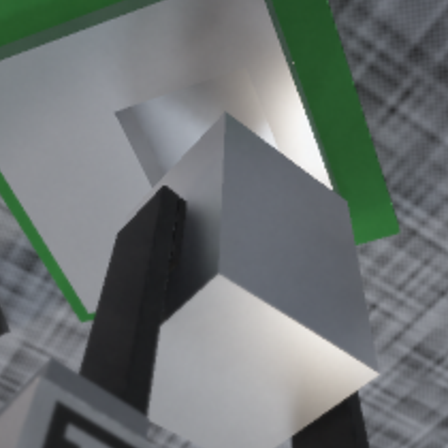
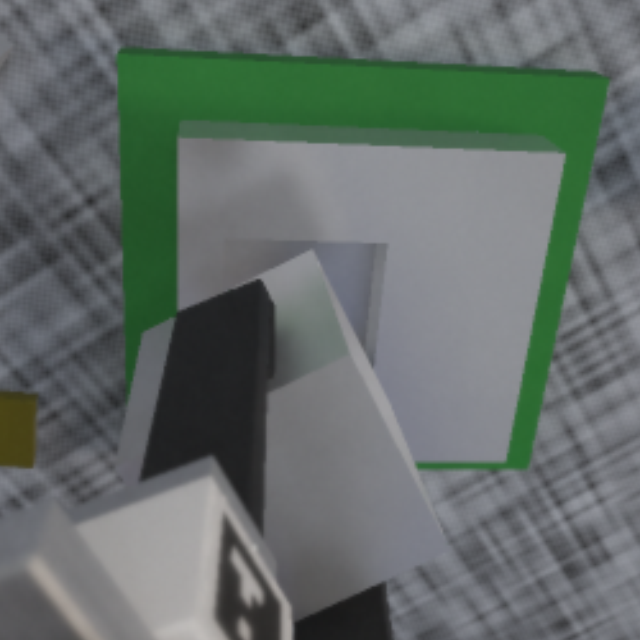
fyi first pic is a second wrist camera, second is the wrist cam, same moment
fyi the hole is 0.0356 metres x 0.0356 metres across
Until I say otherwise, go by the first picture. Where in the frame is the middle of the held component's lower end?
(236, 208)

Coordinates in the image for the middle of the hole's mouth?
(205, 150)

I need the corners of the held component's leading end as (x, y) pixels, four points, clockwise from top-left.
(225, 111), (347, 201), (245, 290), (126, 215)

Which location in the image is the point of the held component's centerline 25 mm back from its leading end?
(235, 283)

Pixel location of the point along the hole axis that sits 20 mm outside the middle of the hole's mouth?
(199, 189)

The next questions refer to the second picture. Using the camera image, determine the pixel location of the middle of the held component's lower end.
(269, 368)

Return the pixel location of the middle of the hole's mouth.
(301, 315)

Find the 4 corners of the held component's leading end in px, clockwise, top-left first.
(142, 332), (312, 248), (389, 401), (230, 477)

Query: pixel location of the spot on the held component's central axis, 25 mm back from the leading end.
(277, 428)

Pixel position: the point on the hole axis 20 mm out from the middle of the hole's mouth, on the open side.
(309, 357)

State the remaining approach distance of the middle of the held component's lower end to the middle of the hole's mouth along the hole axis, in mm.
29.5 mm

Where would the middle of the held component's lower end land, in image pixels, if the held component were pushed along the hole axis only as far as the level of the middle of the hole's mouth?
(262, 304)

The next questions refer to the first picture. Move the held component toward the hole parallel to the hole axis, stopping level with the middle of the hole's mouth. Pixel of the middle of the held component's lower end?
(241, 148)

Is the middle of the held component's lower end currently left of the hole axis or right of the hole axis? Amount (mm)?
9.1 mm right

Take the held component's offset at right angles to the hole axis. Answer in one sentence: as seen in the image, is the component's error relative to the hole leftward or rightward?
Its error is rightward.

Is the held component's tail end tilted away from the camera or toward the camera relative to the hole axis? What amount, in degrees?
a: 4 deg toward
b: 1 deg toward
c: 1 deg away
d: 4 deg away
d

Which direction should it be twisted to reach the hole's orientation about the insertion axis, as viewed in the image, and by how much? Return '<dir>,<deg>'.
clockwise,29

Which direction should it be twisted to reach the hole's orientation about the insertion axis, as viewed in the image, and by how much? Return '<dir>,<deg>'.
clockwise,29

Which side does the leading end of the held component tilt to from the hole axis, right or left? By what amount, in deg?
3 deg left

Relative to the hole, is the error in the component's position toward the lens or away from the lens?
Toward the lens

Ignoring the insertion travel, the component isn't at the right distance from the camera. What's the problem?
It's too close to the camera.

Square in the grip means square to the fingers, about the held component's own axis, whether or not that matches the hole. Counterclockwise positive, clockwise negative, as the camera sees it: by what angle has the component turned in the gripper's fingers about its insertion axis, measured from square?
2°

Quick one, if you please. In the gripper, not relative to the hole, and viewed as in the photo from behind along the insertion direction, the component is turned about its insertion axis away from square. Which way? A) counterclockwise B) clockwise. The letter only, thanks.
A

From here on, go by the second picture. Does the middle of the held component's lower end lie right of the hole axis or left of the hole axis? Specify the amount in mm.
8.2 mm left

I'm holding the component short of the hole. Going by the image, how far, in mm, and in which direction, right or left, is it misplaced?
8.2 mm, left
